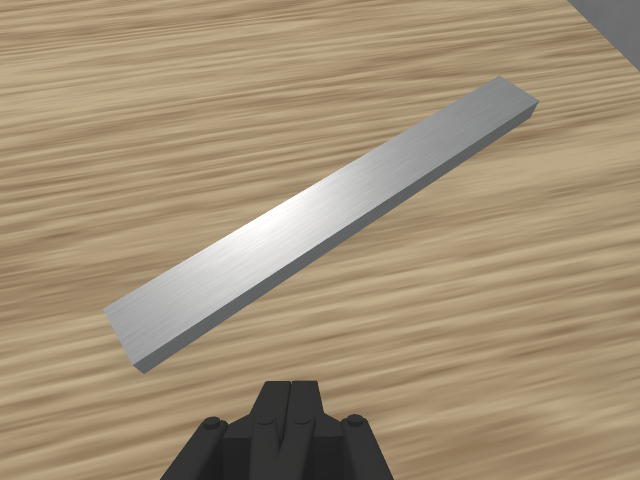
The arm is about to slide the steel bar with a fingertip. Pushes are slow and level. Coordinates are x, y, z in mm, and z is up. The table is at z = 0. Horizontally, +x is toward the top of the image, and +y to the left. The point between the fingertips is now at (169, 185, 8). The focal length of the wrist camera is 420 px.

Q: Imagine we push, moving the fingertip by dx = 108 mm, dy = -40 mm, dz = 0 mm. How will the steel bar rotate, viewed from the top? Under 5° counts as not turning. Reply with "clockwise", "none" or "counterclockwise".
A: none
